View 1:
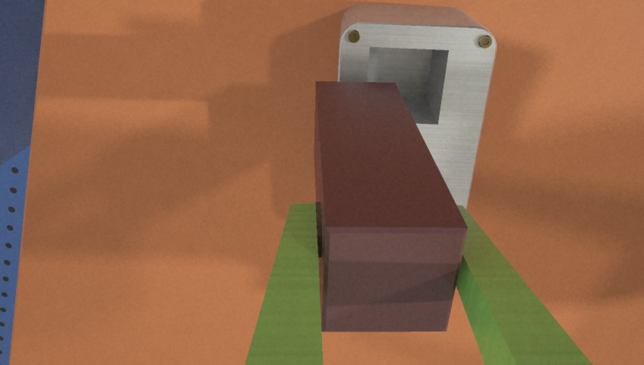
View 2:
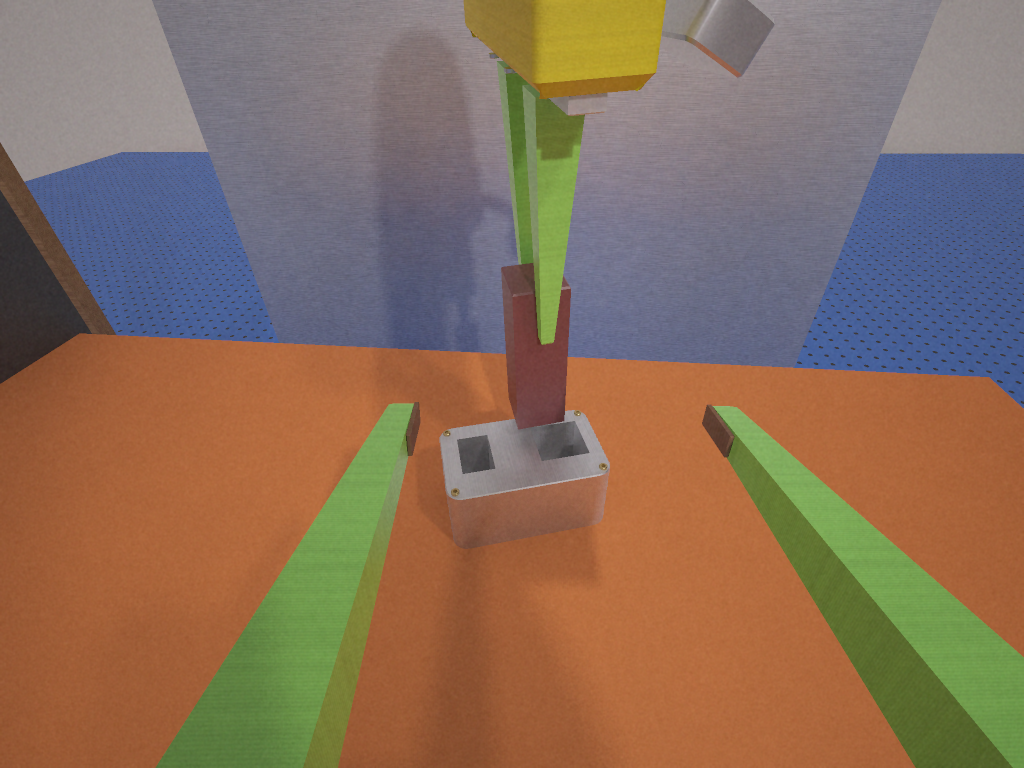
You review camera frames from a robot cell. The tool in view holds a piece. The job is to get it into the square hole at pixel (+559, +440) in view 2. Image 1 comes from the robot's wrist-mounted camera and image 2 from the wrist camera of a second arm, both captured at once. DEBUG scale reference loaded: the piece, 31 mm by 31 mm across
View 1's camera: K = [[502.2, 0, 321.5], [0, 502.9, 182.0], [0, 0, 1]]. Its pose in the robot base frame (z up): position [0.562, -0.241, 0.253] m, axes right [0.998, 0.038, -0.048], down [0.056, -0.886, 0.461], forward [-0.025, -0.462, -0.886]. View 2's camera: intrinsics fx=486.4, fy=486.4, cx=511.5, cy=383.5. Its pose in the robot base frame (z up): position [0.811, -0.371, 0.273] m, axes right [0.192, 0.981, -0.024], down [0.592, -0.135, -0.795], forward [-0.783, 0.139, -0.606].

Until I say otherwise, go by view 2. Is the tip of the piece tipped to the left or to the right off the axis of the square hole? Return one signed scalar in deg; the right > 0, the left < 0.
0.4
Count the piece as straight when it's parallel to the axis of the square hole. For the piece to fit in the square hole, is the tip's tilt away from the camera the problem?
Yes
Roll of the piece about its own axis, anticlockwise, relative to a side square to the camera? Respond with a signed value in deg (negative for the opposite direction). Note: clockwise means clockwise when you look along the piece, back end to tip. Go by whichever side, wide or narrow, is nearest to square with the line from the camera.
13.5
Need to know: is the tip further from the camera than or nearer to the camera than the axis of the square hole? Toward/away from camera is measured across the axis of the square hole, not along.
Further
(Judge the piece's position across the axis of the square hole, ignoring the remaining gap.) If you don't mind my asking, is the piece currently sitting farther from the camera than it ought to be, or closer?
farther
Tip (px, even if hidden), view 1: [352, 118]
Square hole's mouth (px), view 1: [405, 87]
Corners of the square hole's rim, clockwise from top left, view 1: [369, 46], [448, 50], [438, 124], [364, 121]
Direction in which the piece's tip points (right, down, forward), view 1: [-0.03, -0.49, 0.87]
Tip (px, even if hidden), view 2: [535, 409]
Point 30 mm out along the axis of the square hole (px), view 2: [560, 404]
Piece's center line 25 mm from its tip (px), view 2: [535, 382]
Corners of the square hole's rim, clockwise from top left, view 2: [530, 427], [574, 420], [589, 453], [541, 461]
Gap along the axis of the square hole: 10.6 mm
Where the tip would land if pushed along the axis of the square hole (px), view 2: [535, 421]
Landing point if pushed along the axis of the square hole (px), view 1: [352, 109]
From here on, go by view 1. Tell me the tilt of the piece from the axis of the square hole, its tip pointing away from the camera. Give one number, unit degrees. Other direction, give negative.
-2.8
